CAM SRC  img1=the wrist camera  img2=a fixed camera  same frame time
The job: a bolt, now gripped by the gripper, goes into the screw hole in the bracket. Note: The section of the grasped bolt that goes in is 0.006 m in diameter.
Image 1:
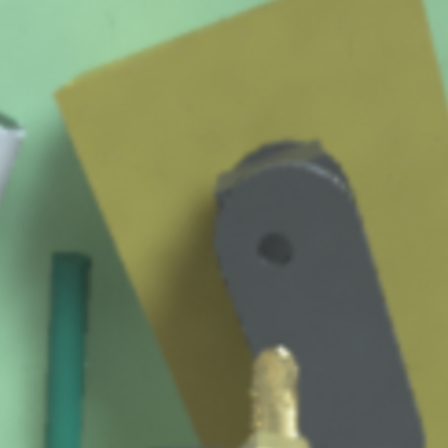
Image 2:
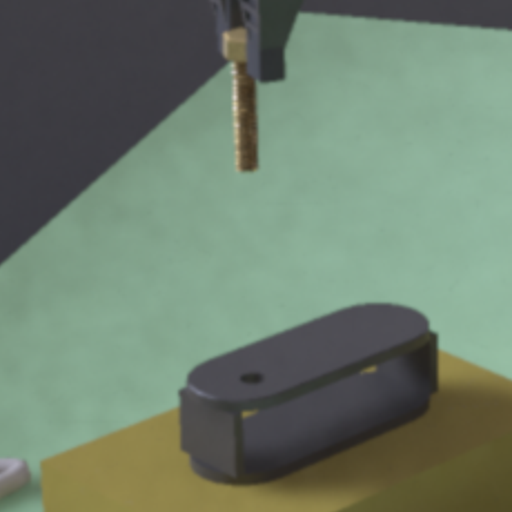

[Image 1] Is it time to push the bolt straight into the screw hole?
Yes. It's lined up and straight, so slide it straight in.
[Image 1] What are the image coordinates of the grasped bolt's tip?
[274, 367]
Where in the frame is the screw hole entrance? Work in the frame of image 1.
[275, 250]
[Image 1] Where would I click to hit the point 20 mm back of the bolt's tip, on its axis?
[273, 431]
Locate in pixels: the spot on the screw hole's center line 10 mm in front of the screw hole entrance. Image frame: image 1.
[275, 266]
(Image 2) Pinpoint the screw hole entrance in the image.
[253, 378]
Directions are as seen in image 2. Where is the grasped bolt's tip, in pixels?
[247, 168]
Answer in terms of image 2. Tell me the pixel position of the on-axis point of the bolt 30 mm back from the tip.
[244, 55]
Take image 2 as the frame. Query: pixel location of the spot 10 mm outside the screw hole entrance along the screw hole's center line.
[252, 343]
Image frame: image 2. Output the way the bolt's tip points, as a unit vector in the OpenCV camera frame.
[-0.02, 0.94, 0.35]
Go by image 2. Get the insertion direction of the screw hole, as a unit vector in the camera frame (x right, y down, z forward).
[-0.02, 0.94, 0.35]
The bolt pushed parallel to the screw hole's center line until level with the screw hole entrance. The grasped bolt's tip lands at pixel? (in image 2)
[253, 378]
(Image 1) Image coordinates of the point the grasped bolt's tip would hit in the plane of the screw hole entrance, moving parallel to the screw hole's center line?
[275, 250]
